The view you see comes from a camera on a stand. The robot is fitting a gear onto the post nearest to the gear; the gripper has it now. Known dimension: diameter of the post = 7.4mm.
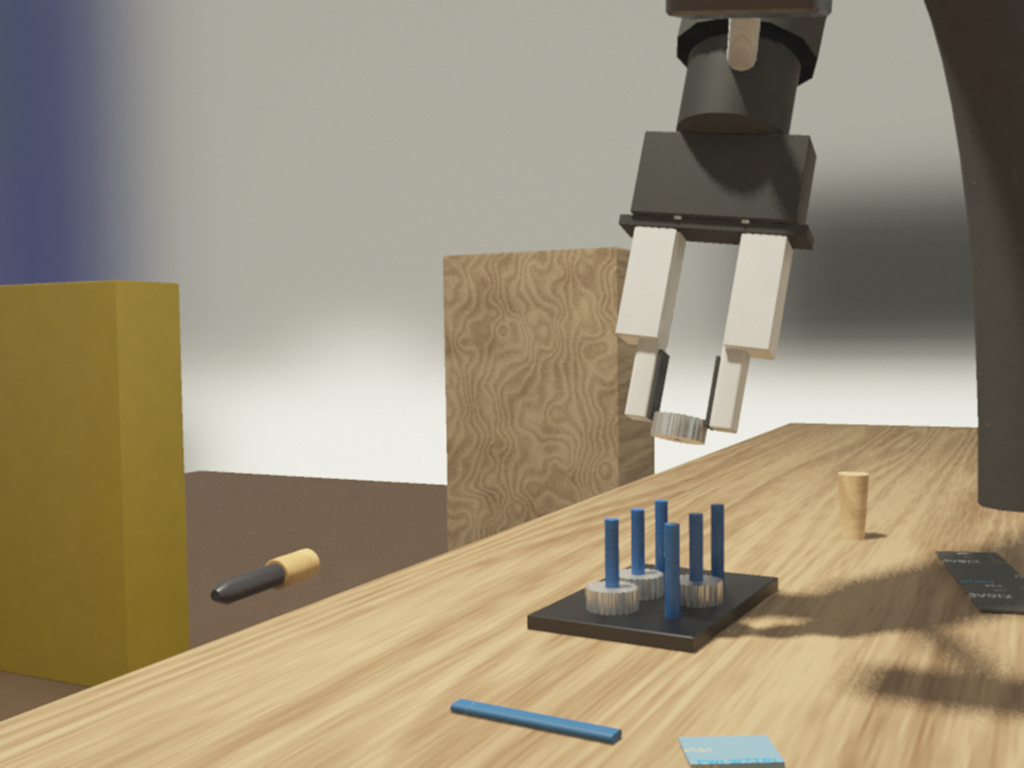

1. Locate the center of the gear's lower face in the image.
[677, 439]

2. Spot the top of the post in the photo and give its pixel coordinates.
[672, 524]

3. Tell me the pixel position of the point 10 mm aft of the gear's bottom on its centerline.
[681, 419]

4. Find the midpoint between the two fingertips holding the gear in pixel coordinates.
[680, 424]

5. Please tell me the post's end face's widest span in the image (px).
15 px

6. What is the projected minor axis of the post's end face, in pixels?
3 px

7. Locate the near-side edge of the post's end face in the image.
[672, 525]

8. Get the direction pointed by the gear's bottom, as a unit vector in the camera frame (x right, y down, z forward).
[-0.19, 0.97, -0.14]

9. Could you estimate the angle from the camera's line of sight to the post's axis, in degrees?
80 degrees

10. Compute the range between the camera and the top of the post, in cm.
53.1 cm

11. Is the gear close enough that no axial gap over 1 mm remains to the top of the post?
no

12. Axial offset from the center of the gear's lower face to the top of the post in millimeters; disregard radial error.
41 mm

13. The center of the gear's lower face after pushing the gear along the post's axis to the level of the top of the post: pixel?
[678, 524]

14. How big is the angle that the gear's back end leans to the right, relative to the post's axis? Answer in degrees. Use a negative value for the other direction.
+10

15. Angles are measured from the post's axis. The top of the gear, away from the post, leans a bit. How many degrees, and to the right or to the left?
10° to the right

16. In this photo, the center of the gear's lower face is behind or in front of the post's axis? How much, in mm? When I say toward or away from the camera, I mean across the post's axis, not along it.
Hard to tell from this view: probably between 5 mm in front and 7 mm behind. I'd look again from closer, or from another side.

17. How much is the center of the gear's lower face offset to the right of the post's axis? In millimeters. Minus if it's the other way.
+3

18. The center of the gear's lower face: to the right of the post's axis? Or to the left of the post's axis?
right

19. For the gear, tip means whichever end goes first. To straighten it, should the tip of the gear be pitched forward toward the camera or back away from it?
The tip should be pitched back away from the camera.

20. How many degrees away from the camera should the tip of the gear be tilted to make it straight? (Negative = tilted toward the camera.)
13°

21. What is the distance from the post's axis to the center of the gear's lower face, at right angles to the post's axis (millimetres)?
3 mm
